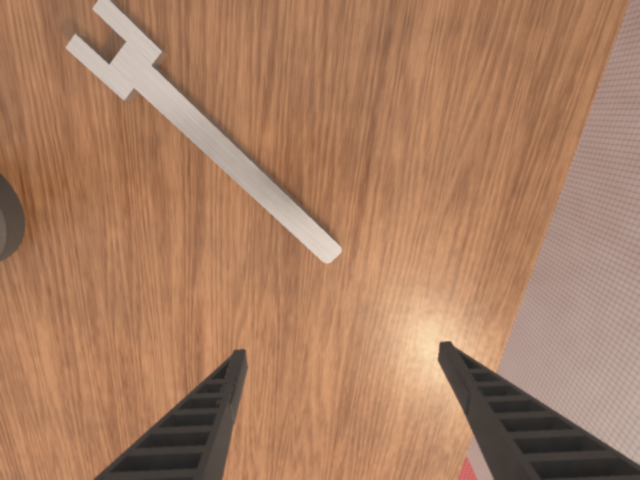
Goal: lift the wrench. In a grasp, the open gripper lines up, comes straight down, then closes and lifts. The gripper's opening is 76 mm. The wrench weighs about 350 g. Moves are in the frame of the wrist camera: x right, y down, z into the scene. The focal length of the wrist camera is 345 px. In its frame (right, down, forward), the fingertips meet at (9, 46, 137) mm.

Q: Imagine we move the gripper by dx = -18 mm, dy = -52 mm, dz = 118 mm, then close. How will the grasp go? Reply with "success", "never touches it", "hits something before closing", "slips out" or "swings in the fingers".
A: swings in the fingers

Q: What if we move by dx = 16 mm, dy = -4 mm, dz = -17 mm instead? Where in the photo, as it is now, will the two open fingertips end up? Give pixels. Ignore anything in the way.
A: (283, 363) and (501, 354)

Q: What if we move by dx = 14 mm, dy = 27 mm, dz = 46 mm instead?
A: (292, 380) and (435, 374)

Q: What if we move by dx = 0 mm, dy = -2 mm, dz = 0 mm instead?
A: (247, 354) and (437, 347)

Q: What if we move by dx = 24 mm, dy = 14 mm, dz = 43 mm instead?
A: (310, 357) and (455, 351)

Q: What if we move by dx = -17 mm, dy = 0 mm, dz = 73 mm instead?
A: (244, 317) and (368, 312)

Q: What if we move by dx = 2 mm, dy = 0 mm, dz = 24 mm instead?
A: (261, 340) and (424, 334)

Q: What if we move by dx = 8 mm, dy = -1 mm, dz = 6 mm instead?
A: (270, 350) and (453, 343)

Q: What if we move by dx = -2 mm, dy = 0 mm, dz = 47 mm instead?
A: (262, 327) and (404, 322)
